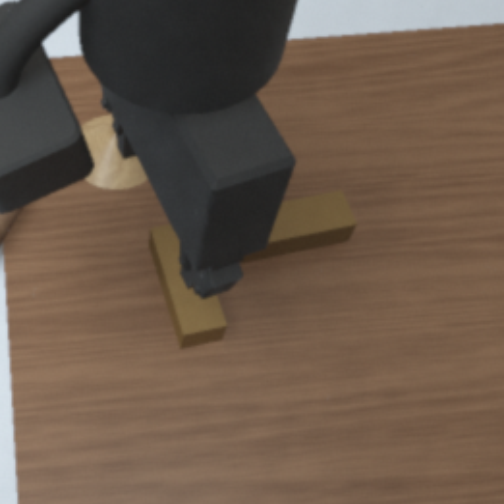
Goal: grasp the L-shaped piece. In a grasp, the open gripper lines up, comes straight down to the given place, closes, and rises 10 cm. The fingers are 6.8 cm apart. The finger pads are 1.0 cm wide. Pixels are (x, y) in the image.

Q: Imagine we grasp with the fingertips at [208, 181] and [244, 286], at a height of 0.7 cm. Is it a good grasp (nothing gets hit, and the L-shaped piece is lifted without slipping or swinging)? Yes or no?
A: Yes
